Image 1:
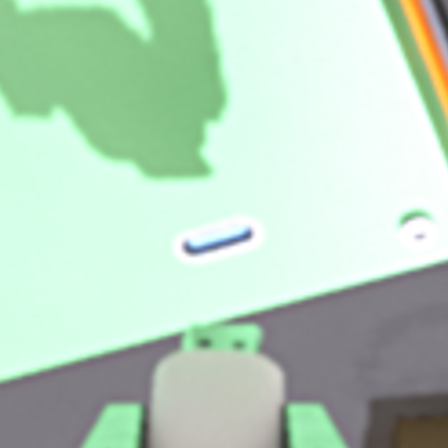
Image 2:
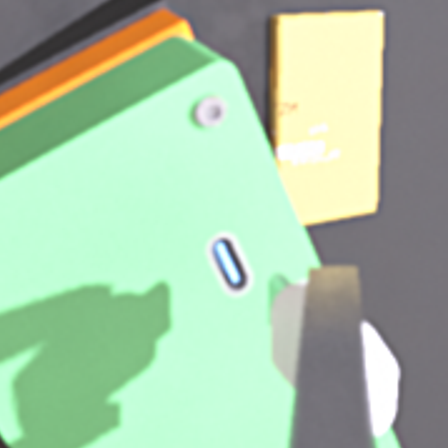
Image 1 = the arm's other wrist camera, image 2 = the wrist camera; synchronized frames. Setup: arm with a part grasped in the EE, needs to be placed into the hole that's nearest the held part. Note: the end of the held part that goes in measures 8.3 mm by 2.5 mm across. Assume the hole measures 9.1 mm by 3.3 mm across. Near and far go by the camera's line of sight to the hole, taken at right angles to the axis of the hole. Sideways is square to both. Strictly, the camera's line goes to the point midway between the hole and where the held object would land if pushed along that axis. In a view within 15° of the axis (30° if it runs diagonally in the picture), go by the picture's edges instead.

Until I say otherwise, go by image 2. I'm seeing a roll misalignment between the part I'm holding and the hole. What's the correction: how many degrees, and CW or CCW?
22° CCW

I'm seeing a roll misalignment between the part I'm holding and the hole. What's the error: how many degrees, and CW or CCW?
22° CW

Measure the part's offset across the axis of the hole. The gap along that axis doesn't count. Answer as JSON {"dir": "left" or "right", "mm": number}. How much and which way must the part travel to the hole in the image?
{"dir": "left", "mm": 1}
